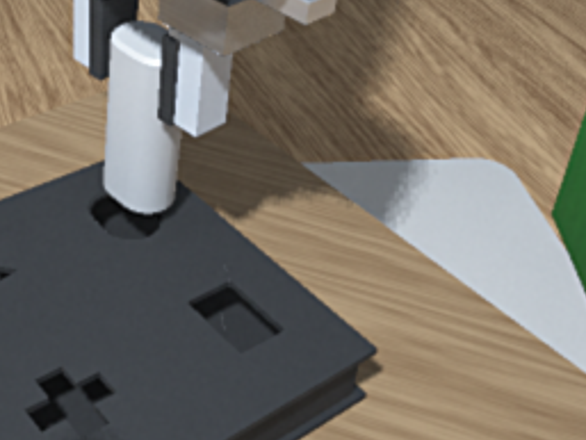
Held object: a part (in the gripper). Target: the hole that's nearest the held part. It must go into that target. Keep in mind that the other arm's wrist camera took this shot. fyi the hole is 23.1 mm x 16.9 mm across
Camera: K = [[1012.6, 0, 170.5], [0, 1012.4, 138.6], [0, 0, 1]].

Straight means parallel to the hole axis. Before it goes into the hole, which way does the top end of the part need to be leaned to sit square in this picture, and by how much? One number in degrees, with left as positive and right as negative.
1.5°
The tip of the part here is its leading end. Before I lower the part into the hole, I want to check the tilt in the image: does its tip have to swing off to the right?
Yes
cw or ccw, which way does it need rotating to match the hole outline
cw
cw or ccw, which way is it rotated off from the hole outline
ccw
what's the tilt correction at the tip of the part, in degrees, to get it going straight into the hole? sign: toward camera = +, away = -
+2.0°
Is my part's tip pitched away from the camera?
Yes.
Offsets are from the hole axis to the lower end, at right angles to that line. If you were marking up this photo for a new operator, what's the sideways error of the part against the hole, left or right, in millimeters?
Right, 3.6 mm
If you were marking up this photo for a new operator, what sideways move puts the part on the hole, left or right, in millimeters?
Left, 3.6 mm
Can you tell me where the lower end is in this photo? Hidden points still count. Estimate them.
(138, 191)
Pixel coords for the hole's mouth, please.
(125, 213)
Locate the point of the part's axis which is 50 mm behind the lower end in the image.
(150, 46)
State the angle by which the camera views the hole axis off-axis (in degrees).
50.8°
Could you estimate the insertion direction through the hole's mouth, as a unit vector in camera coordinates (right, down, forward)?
[-0.05, 0.82, 0.57]
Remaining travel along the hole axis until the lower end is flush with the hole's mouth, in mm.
5.9 mm
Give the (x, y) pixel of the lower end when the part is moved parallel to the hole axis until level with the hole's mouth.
(137, 207)
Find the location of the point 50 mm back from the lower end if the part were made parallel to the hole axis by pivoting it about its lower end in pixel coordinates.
(145, 43)
